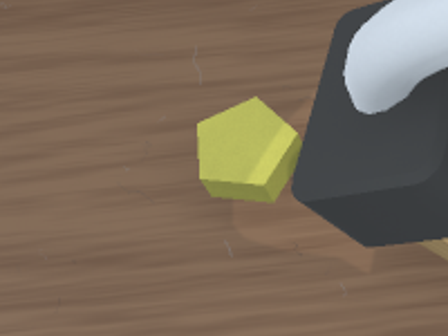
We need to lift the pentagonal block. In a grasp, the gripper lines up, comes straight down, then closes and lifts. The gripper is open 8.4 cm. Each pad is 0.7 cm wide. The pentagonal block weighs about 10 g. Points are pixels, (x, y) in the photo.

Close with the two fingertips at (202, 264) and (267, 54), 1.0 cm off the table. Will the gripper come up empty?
No
